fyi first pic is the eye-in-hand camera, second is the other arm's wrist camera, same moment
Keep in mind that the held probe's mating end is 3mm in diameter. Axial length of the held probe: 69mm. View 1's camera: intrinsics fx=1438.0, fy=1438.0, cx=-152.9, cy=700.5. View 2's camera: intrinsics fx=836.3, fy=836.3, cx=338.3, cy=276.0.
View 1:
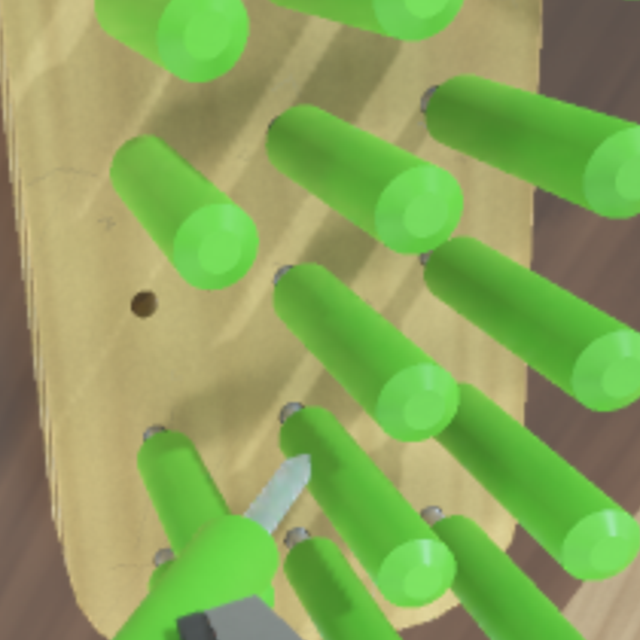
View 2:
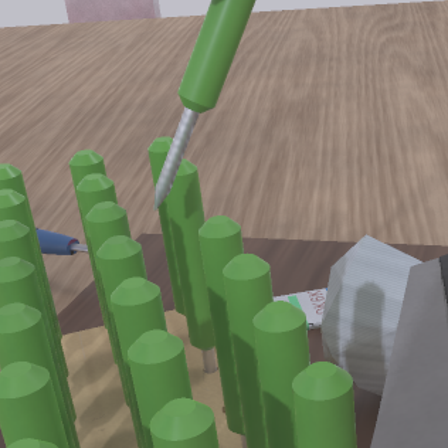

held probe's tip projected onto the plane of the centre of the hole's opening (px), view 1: (211, 327)
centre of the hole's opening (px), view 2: (229, 409)
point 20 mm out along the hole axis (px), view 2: (217, 333)
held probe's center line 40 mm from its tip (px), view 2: (226, 19)
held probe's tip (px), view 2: (154, 210)
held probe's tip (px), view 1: (307, 455)
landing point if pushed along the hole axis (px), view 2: (189, 407)
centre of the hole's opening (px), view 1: (144, 304)
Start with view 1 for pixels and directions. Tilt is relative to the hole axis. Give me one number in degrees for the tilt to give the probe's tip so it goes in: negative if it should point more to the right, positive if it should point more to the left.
+28°
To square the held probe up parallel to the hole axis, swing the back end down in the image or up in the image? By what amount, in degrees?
up, 4°
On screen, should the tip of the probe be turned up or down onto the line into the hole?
down
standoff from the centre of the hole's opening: 48.8 mm
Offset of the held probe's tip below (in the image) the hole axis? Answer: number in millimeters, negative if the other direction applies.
2.9
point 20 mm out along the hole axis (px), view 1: (171, 346)
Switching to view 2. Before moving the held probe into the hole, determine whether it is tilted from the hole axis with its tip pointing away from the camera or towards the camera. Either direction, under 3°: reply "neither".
towards
